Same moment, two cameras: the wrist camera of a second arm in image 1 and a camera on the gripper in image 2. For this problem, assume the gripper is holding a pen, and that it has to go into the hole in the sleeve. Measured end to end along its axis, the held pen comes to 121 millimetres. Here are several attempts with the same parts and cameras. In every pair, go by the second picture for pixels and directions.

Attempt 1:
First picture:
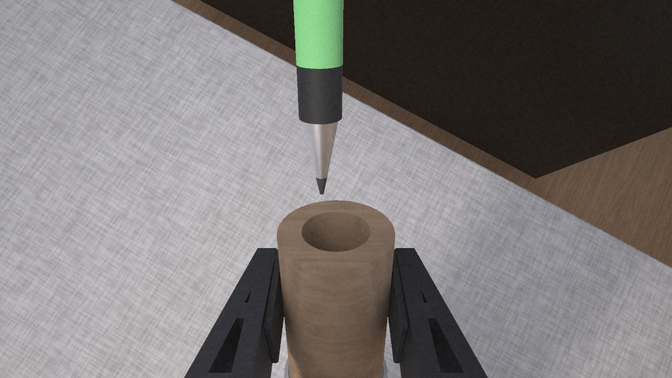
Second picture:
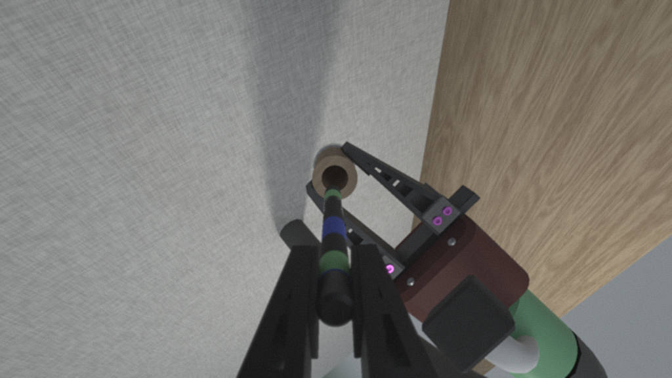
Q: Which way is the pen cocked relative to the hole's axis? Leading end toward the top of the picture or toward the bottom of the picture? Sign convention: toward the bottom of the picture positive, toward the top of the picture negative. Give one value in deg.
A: 0
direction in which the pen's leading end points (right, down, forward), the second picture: [-0.01, -0.21, 0.98]

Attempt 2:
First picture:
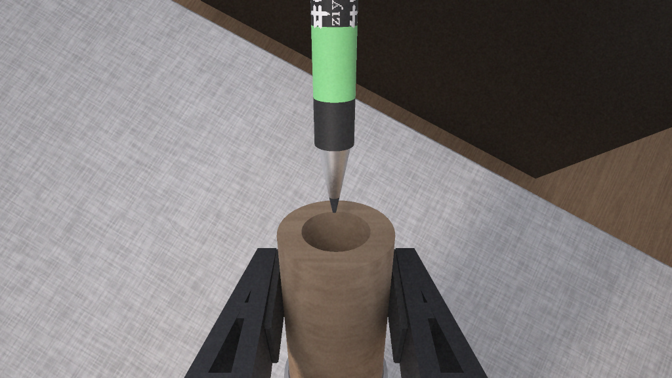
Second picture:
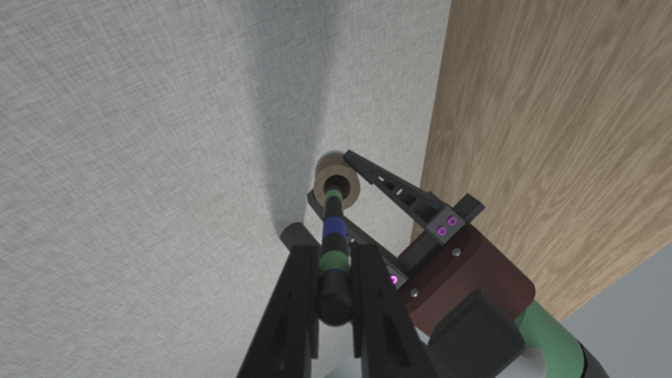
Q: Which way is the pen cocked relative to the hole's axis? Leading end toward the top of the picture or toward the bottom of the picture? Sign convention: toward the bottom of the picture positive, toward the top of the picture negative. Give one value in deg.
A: 0
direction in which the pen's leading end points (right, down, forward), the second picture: [-0.01, -0.21, 0.98]

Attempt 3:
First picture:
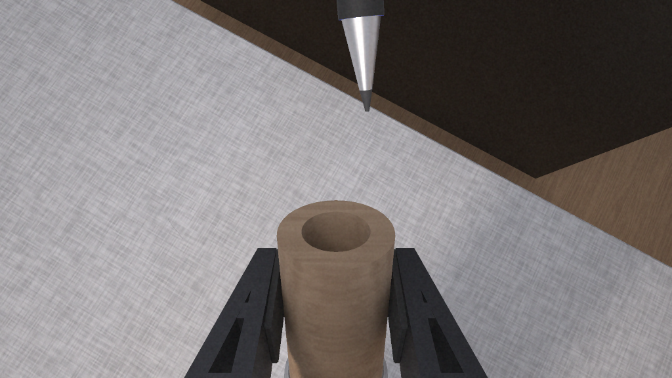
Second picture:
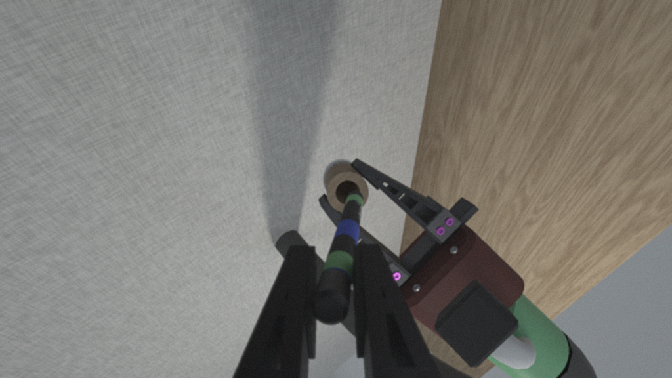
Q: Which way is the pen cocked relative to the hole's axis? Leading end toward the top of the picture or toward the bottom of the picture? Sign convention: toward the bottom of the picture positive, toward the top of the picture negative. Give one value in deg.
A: 0
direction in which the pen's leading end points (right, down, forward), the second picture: [0.10, -0.18, 0.98]
